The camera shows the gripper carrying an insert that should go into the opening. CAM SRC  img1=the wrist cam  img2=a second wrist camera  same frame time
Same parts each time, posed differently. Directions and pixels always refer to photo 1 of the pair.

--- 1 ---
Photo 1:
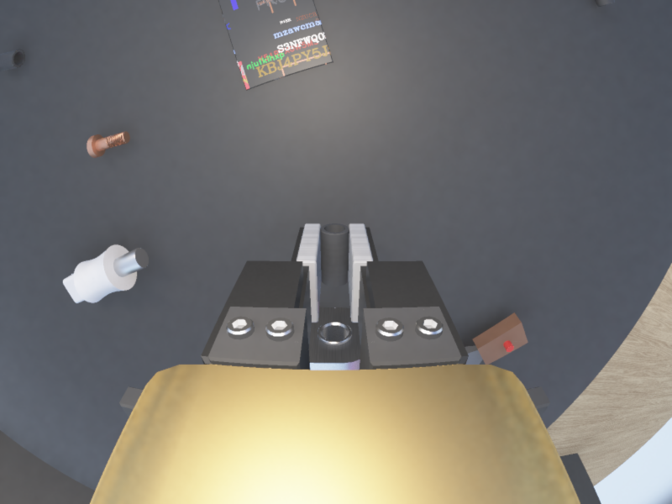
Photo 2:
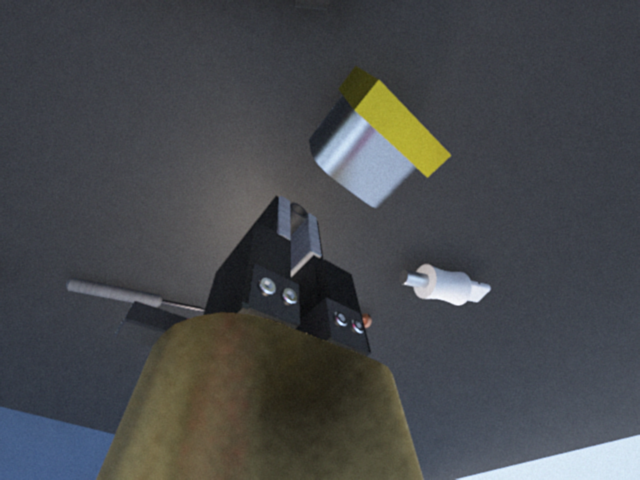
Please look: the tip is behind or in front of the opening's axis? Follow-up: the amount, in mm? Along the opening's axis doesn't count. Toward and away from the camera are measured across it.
0 mm

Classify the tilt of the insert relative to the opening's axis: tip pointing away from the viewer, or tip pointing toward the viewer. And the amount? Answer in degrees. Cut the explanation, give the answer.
0 degrees

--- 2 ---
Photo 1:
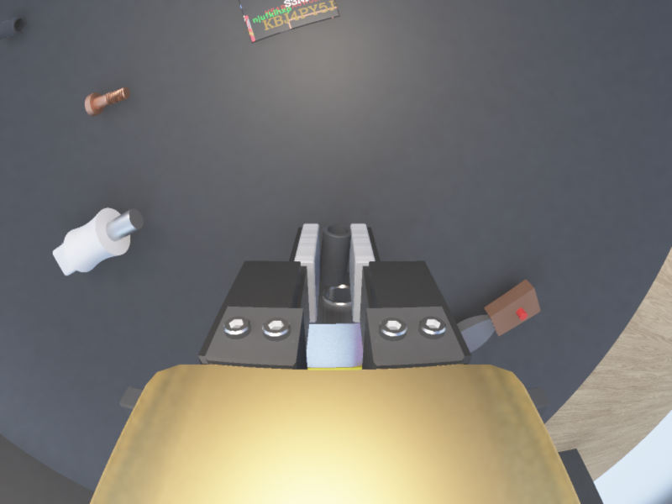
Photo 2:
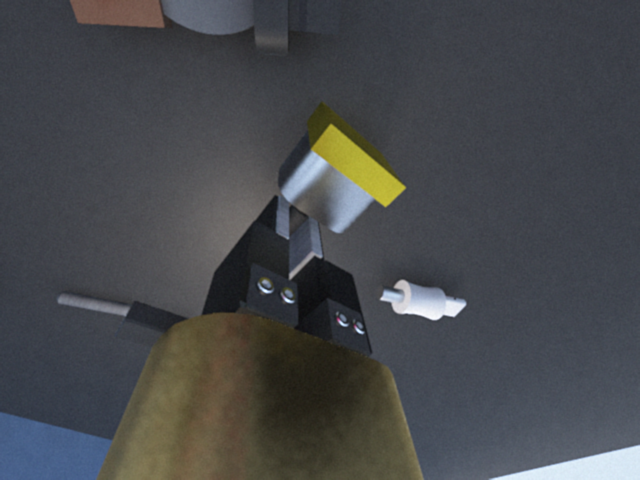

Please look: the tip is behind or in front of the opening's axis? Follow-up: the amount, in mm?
0 mm

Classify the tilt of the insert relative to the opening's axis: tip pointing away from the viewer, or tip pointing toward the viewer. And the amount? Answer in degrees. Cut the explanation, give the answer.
Away, 4 degrees

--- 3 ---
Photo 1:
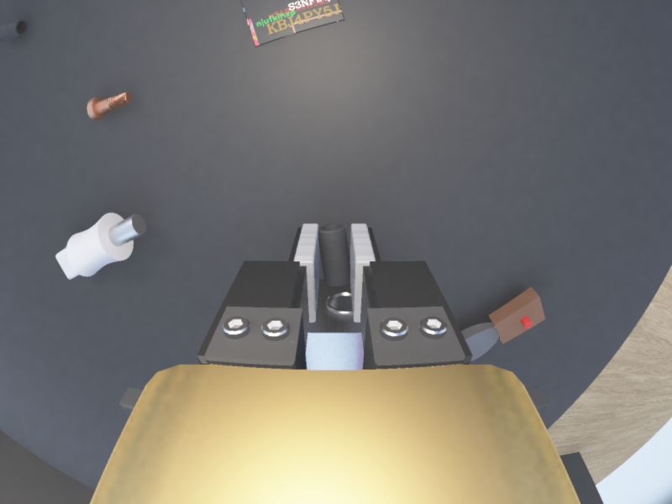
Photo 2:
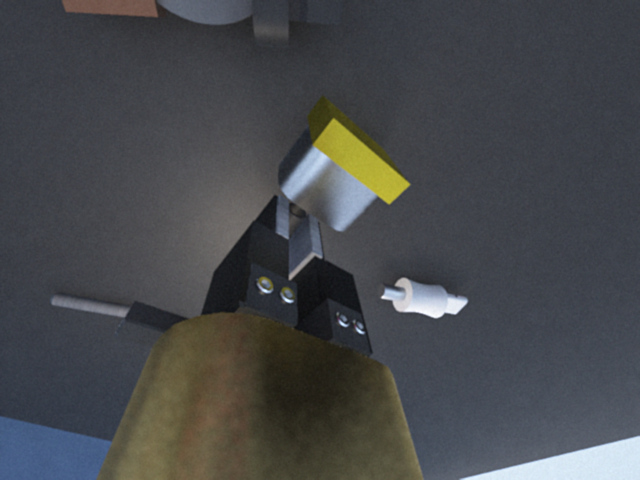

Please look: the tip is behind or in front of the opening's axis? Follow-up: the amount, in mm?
Behind, 1 mm

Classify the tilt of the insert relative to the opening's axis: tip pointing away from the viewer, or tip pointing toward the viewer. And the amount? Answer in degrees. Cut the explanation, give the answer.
Toward, 5 degrees

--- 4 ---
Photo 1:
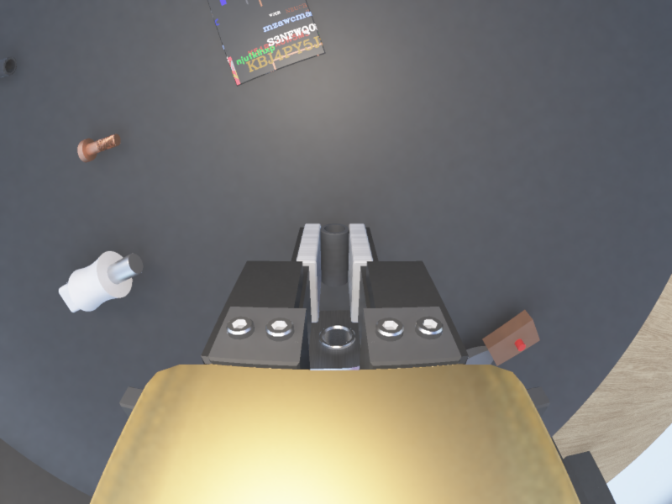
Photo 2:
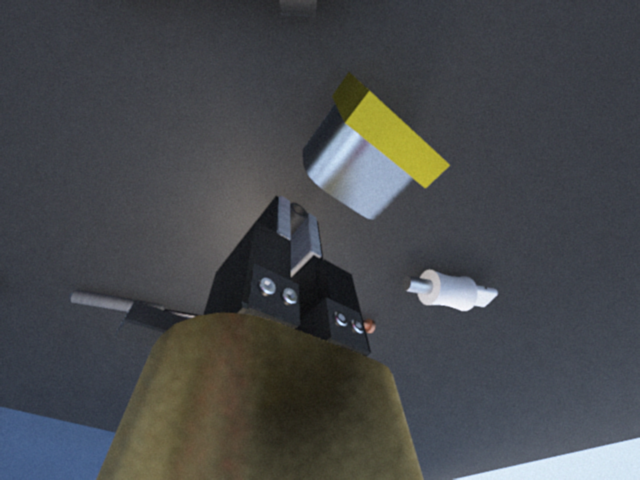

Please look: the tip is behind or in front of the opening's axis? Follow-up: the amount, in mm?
Behind, 6 mm

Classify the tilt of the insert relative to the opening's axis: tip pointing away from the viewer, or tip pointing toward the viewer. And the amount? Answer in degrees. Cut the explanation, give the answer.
Away, 1 degree
